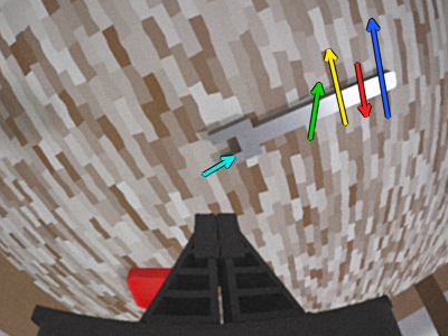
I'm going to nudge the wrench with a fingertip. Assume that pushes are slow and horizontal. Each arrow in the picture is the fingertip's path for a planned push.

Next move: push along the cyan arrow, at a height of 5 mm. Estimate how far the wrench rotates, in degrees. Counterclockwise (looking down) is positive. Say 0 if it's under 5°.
0
